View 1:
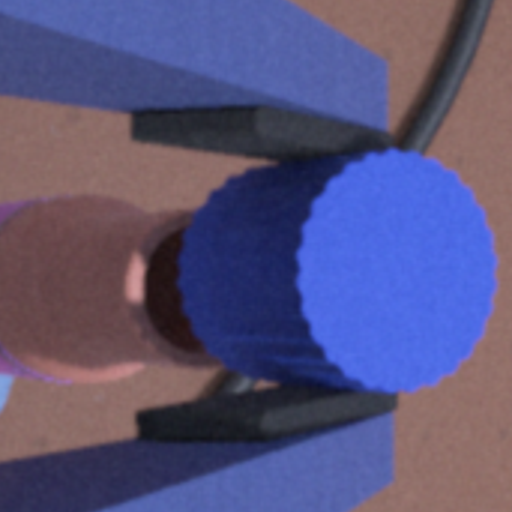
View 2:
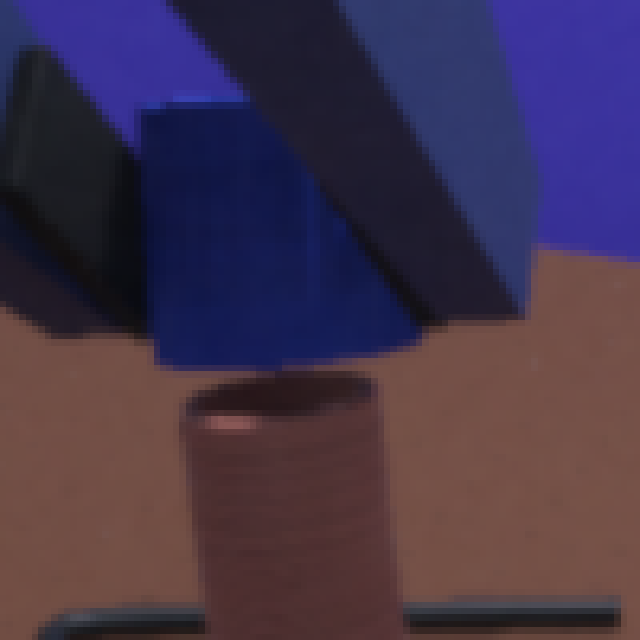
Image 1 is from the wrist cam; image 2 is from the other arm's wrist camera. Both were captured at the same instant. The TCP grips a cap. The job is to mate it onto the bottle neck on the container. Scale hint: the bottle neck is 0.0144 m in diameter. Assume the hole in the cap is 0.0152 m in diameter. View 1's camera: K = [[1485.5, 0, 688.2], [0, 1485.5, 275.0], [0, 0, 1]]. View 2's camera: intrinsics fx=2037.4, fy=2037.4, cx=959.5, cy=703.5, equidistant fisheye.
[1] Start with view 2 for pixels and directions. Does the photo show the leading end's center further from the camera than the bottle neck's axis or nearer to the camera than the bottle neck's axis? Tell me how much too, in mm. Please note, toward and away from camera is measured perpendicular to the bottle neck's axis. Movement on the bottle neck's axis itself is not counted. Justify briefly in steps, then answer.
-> View 2: leading end at (289, 348), bottle neck at (278, 395)
View 1: leading end at (280, 273), bottle neck at (207, 288)
Let g be the gap along the axis, d the offset away from view 2's camera, and s the offset to the right in view 2
s ≈ 1.1 mm
In view 2 it looks 3.2 mm out along the axis: 0.97 g + 0.24 d = 3.2
In view 1 it looks 6.3 mm out along the axis: 0.41 g + 0.84 d + 0.36 s = 6.3
Solving: g = 1.8 mm, d = 6.2 mm
=> 6.2 mm further
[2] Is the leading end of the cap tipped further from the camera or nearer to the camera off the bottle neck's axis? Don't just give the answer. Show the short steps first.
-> If it were straight, the cap would be seen about 78° from end-on
It's seen about 82° from end-on
Its back end leans 82 - 78 = 4° further from the camera, so its leading end points nearer to the camera
=> Nearer
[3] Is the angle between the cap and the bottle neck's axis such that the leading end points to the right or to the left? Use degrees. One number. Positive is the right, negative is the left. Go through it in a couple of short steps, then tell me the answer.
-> Leading end at (289, 348)
10 mm back along its center line: (280, 210)
If it were straight, that would be at (276, 212)
The difference has a component of 4.4 px to the right
At about 13.89 px/mm, that's 4.4 / 13.89 = 0.3 mm
Its back end leans asin(0.3 / 10) = 2° that way, so its leading end points to the left
=> -2
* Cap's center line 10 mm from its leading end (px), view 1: (344, 272)
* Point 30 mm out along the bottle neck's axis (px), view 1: (383, 288)
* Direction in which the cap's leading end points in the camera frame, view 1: [-0.73, 0.01, 0.68]
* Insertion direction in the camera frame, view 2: [0.01, 0.92, 0.40]
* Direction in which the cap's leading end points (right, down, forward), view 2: [0.00, 0.95, 0.32]
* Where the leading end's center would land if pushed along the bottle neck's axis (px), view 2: (291, 373)
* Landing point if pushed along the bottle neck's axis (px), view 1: (271, 273)
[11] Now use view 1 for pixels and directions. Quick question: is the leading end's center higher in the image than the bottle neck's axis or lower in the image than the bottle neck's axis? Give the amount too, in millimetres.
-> 1.3 mm higher
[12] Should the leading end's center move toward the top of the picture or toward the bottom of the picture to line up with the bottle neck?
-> Down
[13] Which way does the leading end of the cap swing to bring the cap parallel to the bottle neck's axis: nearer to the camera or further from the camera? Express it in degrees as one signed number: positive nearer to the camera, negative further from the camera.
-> -5
